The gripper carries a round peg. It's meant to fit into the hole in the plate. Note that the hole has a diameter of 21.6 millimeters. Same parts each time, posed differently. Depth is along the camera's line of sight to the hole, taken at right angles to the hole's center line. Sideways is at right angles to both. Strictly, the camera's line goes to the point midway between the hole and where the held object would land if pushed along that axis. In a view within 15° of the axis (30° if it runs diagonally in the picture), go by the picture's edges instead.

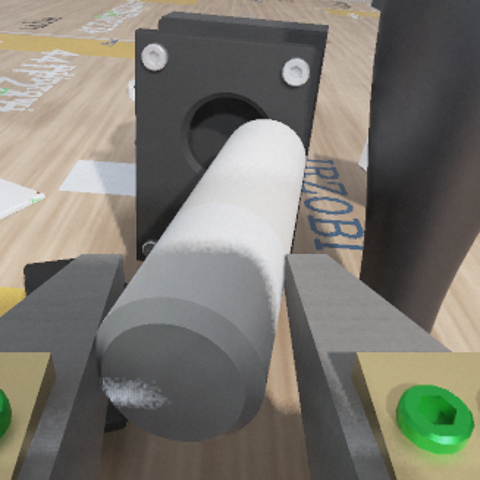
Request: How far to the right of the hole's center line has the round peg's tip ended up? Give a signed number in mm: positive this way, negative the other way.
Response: +10.7
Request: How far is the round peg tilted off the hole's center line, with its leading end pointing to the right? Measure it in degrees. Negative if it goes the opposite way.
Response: +1
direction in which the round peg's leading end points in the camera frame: [0.22, -0.42, 0.88]

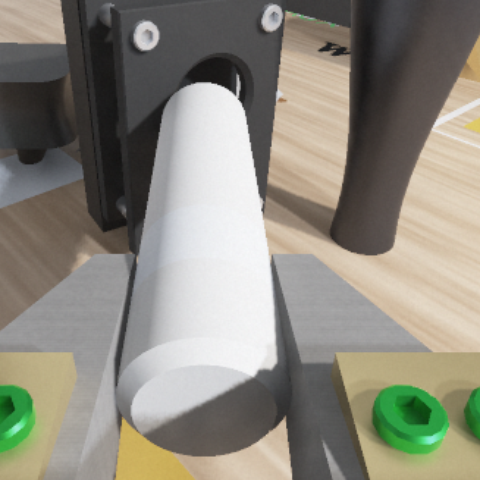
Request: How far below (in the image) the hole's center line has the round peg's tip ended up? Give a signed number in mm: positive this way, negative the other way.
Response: +5.4
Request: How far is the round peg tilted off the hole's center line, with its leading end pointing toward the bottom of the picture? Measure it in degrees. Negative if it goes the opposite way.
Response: -17
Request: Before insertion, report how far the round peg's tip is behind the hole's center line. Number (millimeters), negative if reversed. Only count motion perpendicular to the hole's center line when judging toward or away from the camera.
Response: -3.1
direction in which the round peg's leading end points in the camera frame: [0.00, -0.57, 0.82]

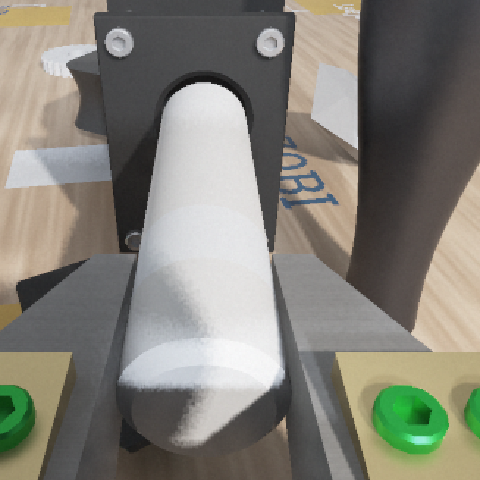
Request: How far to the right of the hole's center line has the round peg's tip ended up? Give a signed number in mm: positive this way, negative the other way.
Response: 0.0
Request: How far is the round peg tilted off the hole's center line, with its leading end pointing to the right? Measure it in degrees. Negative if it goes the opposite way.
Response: 0
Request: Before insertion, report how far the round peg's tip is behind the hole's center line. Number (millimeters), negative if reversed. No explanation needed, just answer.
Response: 0.0
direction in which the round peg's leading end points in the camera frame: [0.00, -0.57, 0.82]

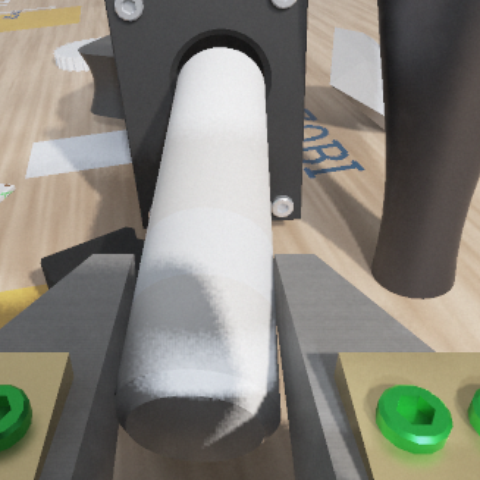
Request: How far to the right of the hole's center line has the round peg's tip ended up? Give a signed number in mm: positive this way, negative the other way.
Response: 0.0
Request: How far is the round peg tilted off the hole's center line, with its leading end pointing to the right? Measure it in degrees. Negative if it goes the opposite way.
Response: +4
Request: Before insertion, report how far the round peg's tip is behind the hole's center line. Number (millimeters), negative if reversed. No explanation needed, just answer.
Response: 0.0
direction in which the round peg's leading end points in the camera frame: [0.06, -0.68, 0.73]

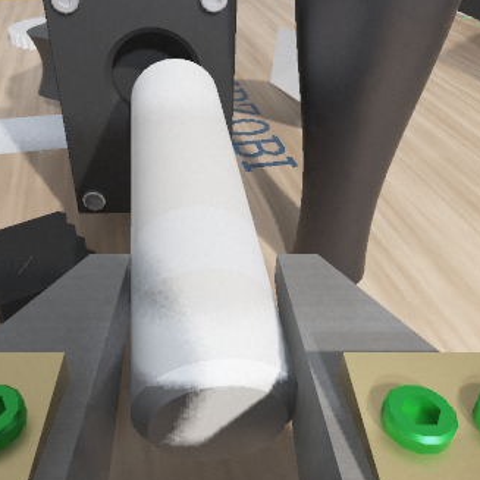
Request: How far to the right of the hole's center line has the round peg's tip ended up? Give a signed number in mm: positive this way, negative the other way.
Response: +5.5
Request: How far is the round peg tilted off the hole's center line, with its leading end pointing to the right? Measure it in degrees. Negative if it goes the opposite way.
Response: -5
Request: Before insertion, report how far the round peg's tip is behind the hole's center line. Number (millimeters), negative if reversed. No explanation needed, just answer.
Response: +0.8
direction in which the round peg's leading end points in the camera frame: [-0.10, -0.65, 0.76]

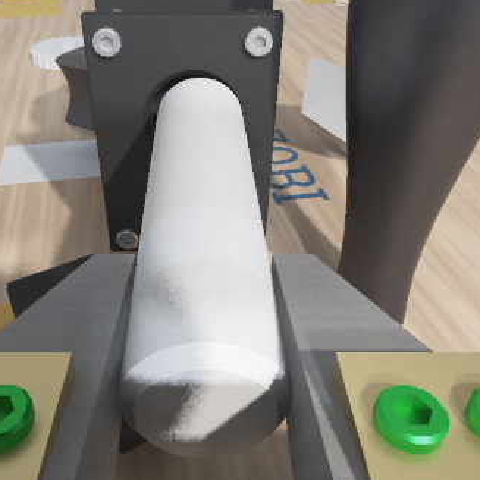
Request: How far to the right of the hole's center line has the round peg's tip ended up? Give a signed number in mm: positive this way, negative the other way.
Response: +1.7
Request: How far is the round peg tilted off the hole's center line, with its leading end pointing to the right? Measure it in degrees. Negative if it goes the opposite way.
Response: 0
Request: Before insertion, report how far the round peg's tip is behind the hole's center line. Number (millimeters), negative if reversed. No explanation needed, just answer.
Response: -1.0
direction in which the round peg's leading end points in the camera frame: [-0.01, -0.58, 0.81]

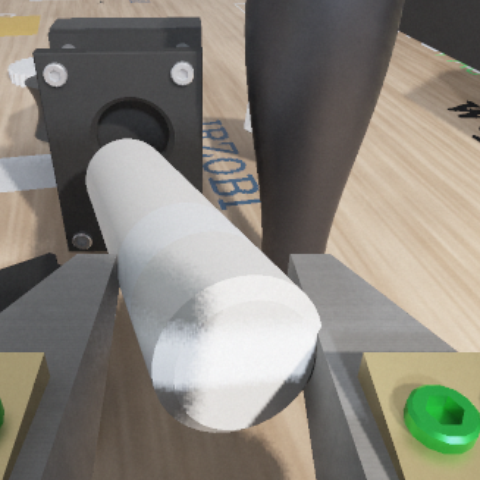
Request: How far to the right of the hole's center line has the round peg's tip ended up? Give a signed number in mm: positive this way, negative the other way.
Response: +0.3
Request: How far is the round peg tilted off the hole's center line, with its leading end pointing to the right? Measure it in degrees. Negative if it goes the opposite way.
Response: -11
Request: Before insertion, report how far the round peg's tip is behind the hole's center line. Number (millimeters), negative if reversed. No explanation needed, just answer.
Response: +0.1
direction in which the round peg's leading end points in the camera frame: [-0.29, -0.34, 0.90]

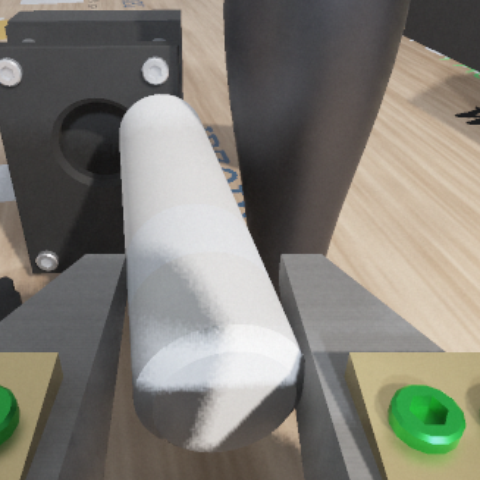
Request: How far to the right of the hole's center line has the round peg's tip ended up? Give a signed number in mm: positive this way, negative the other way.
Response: +14.0
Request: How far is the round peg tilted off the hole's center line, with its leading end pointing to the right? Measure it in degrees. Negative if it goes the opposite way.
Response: -6
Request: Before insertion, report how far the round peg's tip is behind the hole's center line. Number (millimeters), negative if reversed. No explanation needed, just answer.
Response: -7.7
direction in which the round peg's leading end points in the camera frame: [-0.15, -0.52, 0.84]
